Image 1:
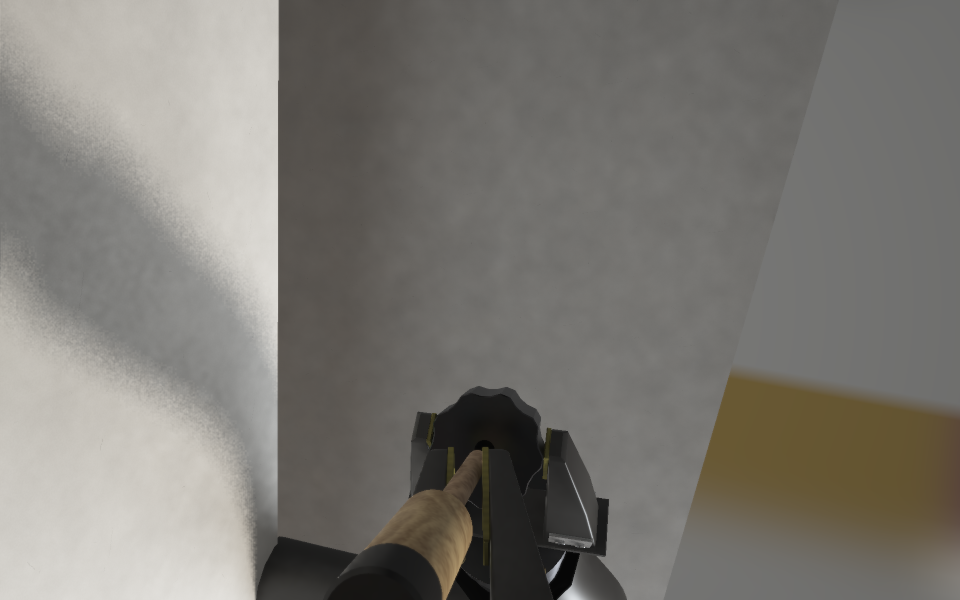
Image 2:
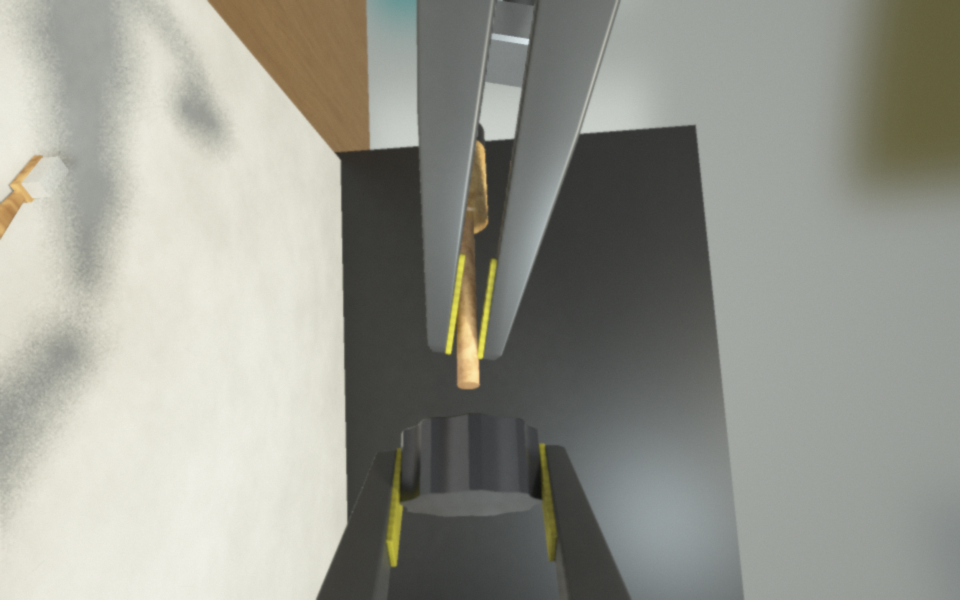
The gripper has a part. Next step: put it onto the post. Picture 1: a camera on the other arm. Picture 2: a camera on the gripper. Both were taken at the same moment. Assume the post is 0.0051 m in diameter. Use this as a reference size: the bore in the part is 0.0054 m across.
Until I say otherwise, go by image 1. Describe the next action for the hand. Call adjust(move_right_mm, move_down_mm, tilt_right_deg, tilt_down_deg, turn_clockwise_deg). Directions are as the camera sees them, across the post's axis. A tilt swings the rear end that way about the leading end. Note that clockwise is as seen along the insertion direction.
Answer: adjust(0.0, -0.1, 0, 0, 0)
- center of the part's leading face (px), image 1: (484, 450)
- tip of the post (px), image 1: (477, 460)
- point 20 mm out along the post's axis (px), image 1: (488, 443)
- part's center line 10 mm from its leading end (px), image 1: (489, 442)
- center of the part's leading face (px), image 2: (469, 433)
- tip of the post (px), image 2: (468, 385)
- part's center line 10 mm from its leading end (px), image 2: (470, 478)
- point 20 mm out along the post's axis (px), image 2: (470, 470)
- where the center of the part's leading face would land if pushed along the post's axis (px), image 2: (468, 385)
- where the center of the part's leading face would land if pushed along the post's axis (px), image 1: (477, 460)
